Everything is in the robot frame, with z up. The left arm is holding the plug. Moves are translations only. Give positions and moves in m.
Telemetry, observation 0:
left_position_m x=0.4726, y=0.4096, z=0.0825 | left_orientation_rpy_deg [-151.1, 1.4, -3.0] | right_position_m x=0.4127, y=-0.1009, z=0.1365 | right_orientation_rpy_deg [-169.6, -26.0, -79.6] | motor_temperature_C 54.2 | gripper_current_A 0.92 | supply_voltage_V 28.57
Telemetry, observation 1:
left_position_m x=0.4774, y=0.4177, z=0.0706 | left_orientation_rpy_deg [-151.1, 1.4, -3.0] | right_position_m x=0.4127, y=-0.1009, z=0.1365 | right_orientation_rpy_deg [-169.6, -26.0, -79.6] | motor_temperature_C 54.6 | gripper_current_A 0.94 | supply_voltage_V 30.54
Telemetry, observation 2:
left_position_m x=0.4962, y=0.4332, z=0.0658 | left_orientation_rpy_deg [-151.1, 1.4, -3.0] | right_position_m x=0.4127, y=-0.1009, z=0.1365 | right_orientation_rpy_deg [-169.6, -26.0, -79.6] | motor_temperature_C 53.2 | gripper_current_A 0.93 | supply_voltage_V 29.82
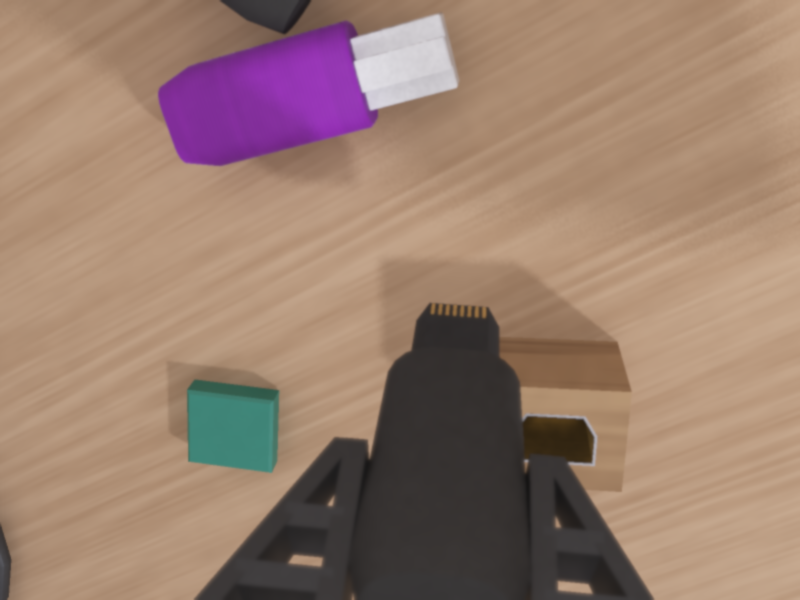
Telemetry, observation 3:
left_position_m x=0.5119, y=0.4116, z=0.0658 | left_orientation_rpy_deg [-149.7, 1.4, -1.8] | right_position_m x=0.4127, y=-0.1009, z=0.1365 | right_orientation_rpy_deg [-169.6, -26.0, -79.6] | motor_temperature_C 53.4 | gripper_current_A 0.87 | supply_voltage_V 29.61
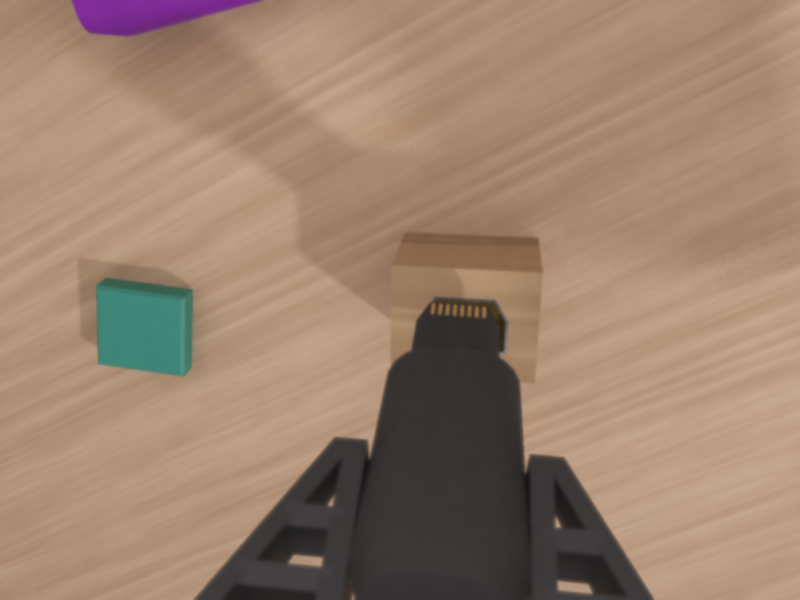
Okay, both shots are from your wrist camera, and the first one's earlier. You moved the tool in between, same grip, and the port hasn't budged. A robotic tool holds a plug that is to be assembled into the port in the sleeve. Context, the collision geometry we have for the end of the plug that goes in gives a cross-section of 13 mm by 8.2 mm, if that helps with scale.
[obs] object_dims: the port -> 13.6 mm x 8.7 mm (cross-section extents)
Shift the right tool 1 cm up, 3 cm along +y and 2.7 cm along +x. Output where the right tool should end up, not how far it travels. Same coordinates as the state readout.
x=0.4397, y=-0.0709, z=0.1465
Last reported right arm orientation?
[-169.6, -26.0, -79.6]
